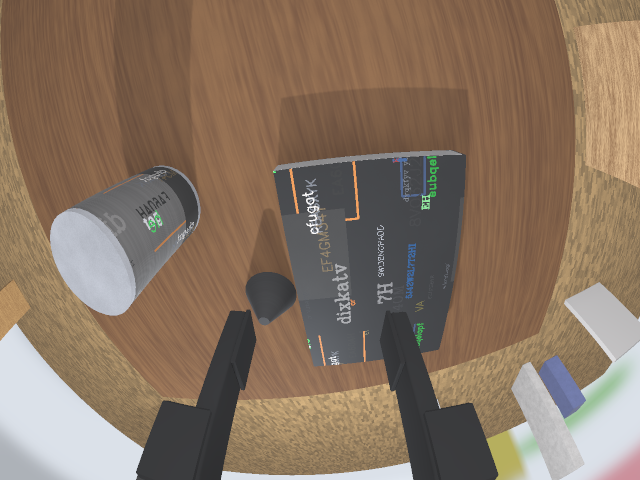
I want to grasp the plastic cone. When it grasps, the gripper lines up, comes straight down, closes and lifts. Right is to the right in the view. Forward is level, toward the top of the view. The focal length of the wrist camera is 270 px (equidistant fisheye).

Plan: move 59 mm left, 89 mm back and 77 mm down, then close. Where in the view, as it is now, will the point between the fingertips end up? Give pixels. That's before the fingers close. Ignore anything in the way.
(253, 334)

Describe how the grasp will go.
The fingers miss it, and close on air.

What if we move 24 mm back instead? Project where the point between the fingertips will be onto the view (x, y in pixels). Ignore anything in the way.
(318, 358)

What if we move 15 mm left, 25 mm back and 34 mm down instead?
(294, 316)

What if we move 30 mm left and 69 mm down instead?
(274, 253)

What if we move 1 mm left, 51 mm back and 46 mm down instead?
(318, 332)

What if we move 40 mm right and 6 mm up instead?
(406, 333)

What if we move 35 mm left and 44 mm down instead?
(260, 273)

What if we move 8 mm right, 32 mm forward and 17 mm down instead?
(334, 248)

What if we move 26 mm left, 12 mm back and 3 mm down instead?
(266, 338)
